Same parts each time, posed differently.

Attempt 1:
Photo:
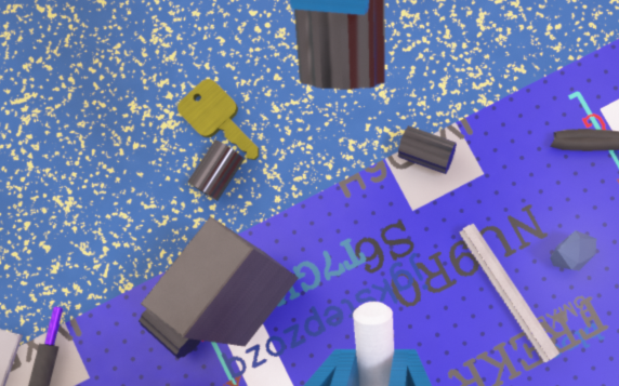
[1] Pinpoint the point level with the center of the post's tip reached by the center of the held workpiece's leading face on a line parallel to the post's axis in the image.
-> (360, 308)

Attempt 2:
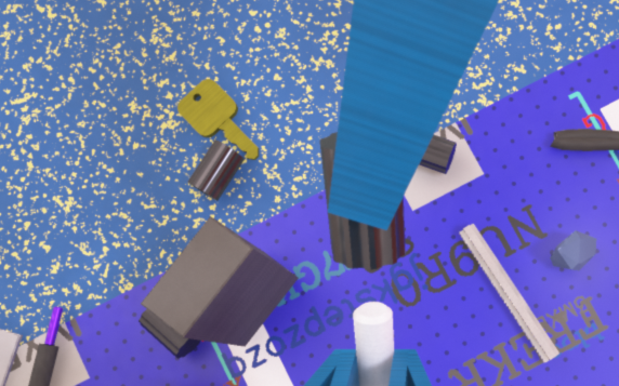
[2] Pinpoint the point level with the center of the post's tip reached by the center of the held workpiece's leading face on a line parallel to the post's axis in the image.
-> (372, 309)

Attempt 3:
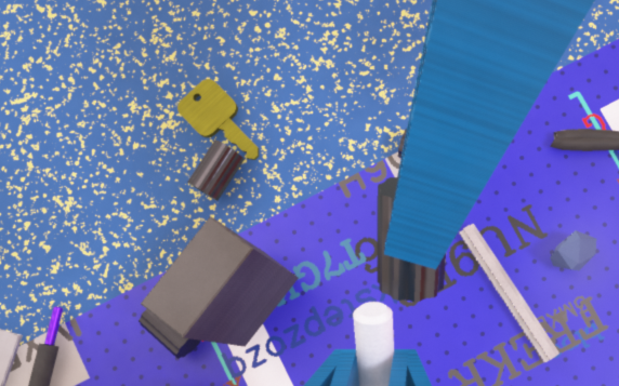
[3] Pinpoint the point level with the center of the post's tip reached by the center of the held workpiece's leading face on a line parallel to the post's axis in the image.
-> (410, 289)

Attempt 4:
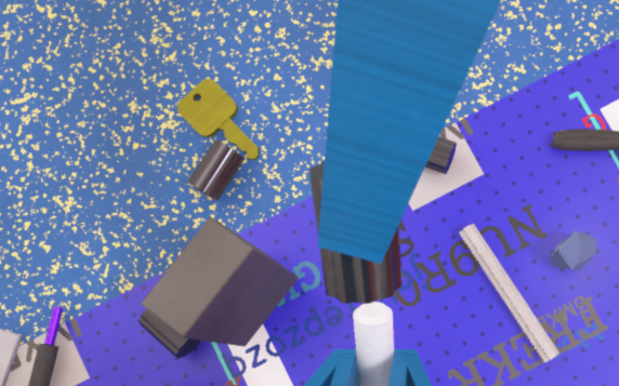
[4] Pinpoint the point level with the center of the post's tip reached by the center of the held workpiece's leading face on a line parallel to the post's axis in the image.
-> (367, 333)

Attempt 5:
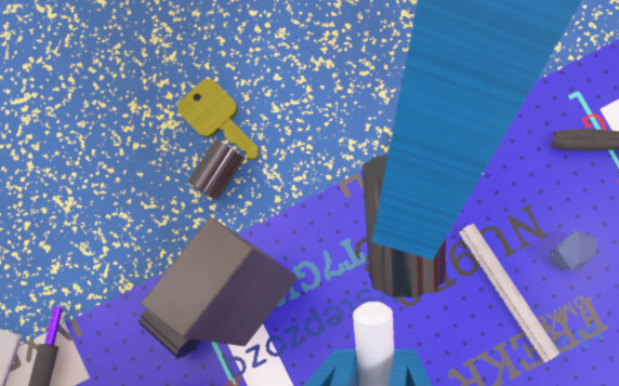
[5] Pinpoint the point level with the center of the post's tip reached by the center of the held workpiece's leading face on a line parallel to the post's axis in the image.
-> (409, 326)

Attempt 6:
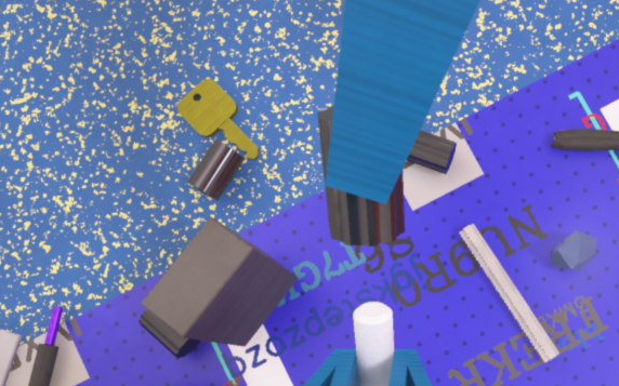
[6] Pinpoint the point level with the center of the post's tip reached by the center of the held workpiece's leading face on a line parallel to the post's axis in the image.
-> (372, 309)

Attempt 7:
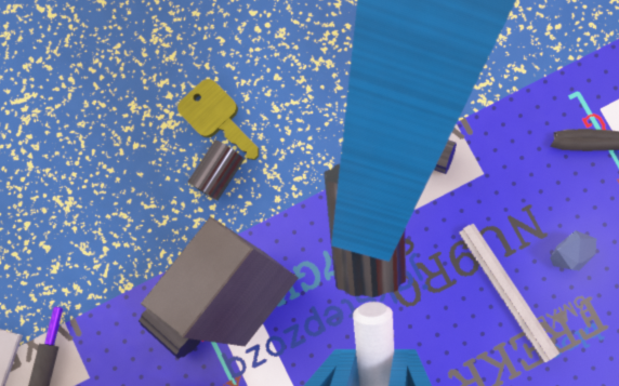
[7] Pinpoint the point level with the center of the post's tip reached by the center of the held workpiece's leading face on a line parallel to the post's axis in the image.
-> (372, 309)
